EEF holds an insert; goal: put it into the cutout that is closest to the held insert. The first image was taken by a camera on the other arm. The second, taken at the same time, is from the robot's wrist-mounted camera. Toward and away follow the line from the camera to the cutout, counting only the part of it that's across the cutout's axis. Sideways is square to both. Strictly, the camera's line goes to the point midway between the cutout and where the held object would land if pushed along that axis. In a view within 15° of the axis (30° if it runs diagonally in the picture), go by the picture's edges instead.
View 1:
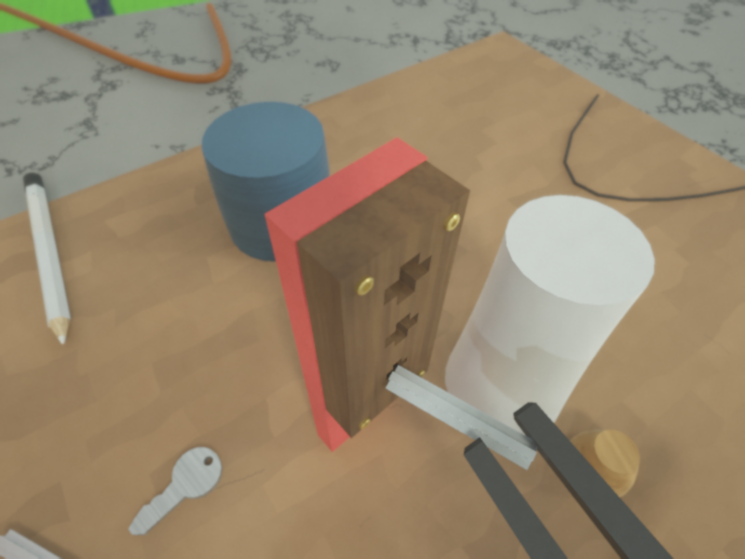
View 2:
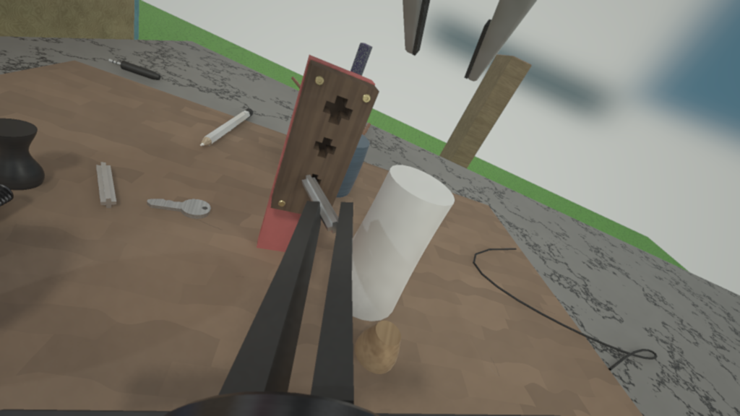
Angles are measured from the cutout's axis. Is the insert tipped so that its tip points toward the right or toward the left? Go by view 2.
Its tip points toward the left.

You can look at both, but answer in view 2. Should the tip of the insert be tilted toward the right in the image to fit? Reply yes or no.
yes

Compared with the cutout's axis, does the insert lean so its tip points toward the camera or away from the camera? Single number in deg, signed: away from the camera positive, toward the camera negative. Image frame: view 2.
-5

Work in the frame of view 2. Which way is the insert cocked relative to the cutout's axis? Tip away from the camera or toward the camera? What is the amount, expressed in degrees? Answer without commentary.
Toward, 5 degrees

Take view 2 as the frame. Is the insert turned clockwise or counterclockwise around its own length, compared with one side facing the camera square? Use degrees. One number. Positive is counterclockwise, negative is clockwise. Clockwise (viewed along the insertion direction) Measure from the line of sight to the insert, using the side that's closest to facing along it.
-21

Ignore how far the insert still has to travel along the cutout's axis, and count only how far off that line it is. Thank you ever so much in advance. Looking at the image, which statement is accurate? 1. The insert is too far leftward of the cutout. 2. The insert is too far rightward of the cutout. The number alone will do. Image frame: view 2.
1

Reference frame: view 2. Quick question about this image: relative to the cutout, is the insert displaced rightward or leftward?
It's displaced leftward.

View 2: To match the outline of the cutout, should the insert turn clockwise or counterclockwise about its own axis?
Clockwise
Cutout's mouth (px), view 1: [397, 368]
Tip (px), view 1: [392, 377]
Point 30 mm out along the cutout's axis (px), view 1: [473, 441]
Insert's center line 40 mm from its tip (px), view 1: [519, 448]
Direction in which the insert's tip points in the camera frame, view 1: [-0.84, -0.42, 0.34]
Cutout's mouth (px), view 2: [313, 180]
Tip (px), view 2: [308, 180]
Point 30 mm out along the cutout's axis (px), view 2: [316, 209]
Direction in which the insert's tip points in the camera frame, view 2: [-0.44, -0.60, 0.67]
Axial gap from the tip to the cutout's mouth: 1 mm
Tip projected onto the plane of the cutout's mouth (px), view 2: [308, 179]
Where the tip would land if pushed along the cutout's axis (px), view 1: [389, 374]
